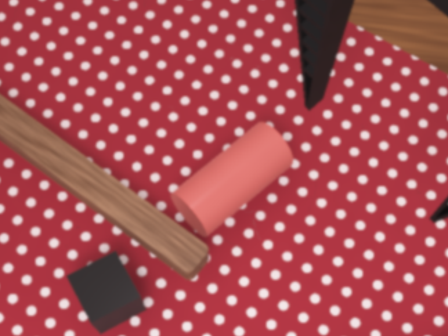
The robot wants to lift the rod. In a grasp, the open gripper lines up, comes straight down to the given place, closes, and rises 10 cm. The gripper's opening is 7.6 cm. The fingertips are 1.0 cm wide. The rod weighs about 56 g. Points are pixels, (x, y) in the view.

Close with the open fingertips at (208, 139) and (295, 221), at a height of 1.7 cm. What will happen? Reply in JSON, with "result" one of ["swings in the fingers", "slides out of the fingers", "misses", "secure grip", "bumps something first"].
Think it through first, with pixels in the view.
Way in: clear.
The fingers overlap it by 1.7 cm from their tips.
Width at the pads: 3.3 cm
Once gripped, the pads press on it about 5° from head-on.
Weight: about 56 g
Center of mass: (232, 179), 0.8 cm horizontally from the middle of where it's gripped
The pads can hold that.
Answer: {"result": "secure grip"}
